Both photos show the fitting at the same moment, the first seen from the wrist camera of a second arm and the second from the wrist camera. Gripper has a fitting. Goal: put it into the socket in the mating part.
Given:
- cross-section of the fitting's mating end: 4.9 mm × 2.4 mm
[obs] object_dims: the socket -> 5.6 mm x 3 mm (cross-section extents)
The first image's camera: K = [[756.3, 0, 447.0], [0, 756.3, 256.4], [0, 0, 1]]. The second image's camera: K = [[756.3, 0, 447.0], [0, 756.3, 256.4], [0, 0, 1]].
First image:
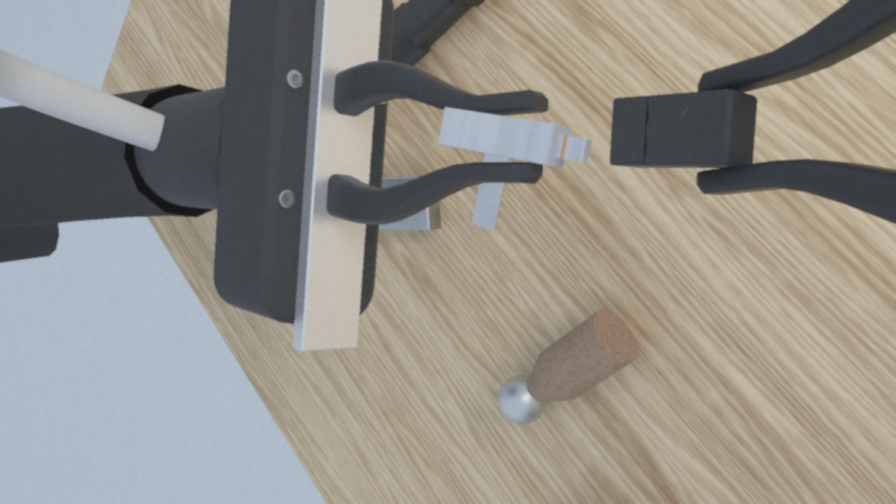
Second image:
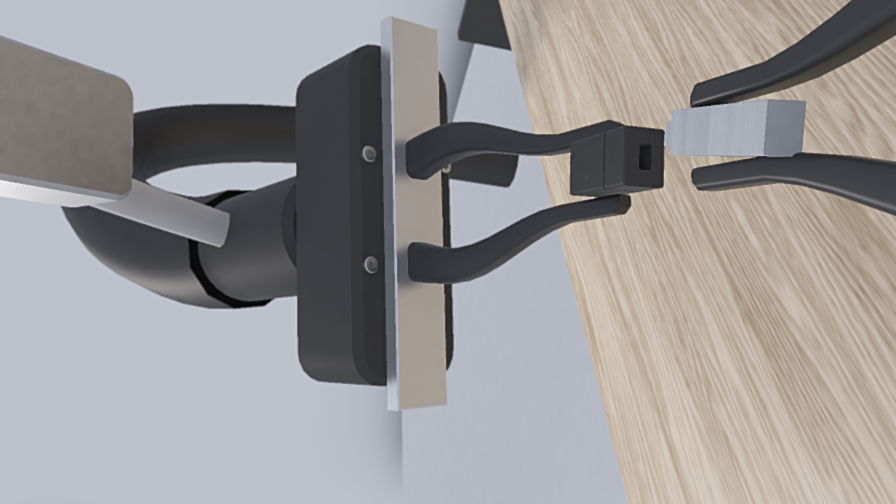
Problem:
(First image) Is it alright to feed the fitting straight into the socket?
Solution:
No. Tilt the fitting's rear end 9° toward the bottom of the picture and 7° further from the camera, pivoting on its leading end. Twist it 3° clockwise, as seen from its rear end. Move the fitting 3.3 mm toward the top of the picture and 0.6 mm further from the camera. Then guide it straight in.
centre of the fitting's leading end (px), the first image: (586, 151)
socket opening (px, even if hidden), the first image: (625, 133)
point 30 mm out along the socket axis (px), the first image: (512, 137)
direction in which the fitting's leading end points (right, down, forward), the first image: [0.76, 0.24, -0.61]
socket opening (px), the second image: (645, 156)
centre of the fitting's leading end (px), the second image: (669, 134)
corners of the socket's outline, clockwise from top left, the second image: (639, 143), (651, 144), (651, 170), (638, 169)
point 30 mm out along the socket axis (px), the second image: (745, 132)
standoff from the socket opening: 8.8 mm
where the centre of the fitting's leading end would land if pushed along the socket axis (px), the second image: (644, 141)
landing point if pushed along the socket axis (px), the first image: (623, 150)
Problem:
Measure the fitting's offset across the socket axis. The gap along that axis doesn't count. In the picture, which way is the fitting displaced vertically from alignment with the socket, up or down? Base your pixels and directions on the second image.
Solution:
Up
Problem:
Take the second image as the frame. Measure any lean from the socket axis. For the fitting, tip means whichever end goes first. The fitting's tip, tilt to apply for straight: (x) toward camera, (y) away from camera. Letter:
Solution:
x
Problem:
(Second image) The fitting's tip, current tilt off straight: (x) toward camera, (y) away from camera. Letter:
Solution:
y
